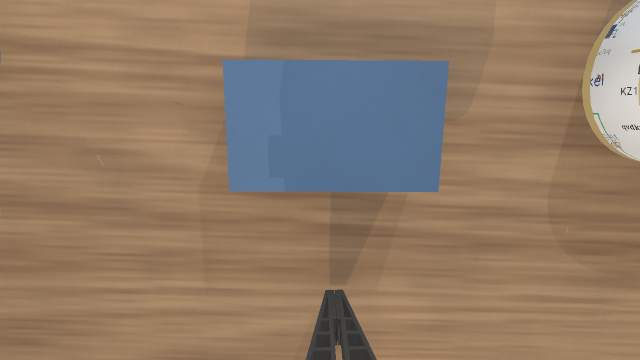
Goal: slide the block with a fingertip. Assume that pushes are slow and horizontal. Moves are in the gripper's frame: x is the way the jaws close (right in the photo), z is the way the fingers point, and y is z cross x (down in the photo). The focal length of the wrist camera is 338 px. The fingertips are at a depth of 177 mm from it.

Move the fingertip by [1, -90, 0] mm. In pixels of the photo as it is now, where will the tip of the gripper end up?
[331, 129]

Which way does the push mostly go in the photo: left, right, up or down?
up

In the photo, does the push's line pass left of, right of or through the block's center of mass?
Through it

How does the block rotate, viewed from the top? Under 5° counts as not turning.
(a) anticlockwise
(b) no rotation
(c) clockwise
b
